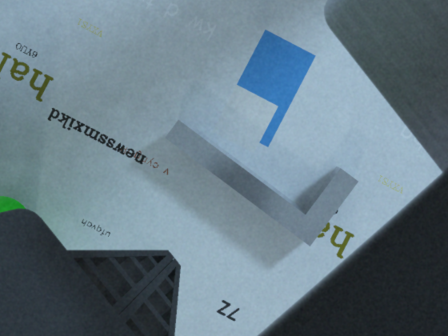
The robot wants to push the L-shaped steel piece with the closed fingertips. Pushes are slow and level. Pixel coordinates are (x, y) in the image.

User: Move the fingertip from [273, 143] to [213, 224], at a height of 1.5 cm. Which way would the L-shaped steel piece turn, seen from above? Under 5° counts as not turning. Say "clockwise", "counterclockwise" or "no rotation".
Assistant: counterclockwise
